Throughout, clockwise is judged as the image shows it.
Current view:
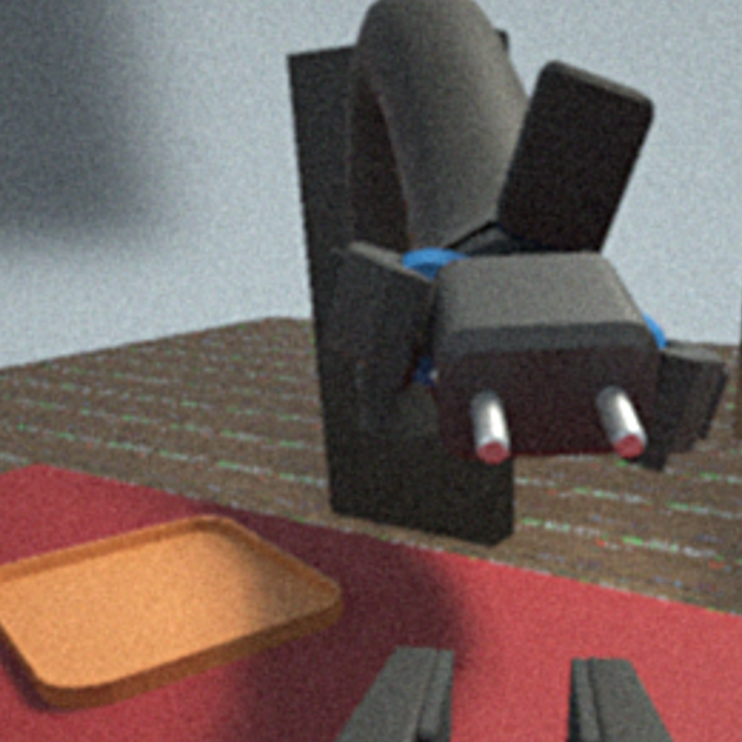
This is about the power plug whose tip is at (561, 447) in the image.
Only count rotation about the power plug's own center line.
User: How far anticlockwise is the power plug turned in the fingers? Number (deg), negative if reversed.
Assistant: 16
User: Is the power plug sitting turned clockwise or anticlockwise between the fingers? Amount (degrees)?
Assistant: anticlockwise, 16 degrees
